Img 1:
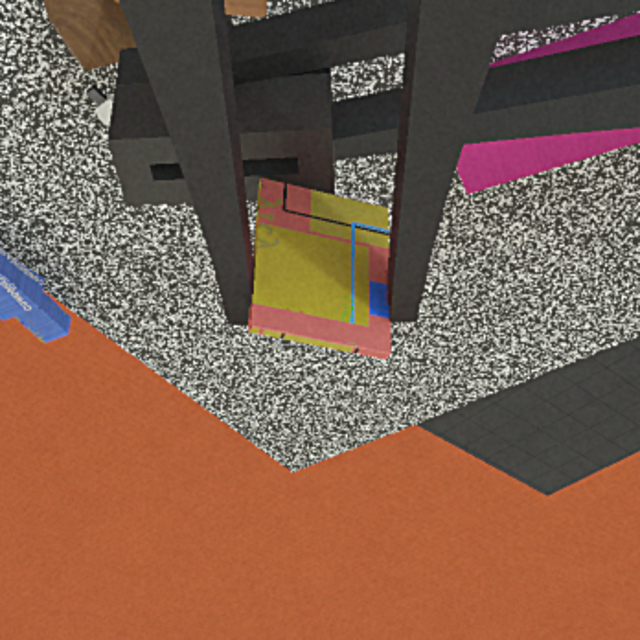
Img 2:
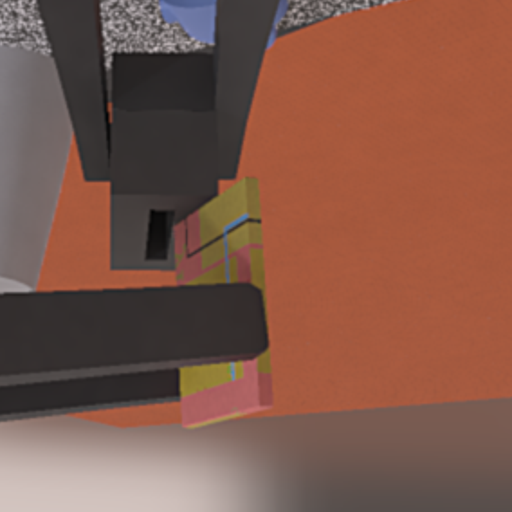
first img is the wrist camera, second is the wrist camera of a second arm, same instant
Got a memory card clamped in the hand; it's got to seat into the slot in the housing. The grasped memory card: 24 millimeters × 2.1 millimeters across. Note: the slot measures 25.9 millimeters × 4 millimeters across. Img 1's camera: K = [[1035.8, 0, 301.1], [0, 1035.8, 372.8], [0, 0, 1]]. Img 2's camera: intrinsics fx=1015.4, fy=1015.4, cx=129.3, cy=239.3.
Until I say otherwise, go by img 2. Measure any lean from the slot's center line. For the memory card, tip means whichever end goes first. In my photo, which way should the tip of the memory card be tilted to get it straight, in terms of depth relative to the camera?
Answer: Away from the camera
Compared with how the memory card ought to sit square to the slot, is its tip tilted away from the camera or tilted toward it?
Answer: Toward it
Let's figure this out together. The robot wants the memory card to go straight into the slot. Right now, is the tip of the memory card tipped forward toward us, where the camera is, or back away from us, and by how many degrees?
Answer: Forward toward us, 2 degrees.
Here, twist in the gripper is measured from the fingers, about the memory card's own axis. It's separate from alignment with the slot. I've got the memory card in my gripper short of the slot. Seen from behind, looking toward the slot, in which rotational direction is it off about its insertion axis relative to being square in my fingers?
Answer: Clockwise
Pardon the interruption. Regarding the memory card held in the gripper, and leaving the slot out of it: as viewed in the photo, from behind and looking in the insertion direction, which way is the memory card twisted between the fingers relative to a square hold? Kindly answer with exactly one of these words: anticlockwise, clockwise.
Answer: clockwise
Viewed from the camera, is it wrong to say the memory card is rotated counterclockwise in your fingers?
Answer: Yes
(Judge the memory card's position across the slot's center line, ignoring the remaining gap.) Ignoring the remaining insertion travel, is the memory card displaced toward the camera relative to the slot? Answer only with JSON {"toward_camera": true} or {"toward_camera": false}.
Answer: {"toward_camera": true}
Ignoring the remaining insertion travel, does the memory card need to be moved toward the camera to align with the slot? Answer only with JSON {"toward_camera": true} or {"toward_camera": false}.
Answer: {"toward_camera": false}
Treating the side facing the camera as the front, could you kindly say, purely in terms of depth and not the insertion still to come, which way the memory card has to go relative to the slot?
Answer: Toward the back
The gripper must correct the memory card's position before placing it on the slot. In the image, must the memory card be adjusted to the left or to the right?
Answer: To the left
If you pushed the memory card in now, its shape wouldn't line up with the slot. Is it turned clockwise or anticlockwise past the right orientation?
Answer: It's turned clockwise past it.
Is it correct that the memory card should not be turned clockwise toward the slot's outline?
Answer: Yes
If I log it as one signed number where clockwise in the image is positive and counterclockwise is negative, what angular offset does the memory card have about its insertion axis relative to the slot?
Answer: 21°
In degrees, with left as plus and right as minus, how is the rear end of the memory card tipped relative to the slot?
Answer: -2°
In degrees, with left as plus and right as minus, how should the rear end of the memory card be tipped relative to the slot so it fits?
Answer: +2°
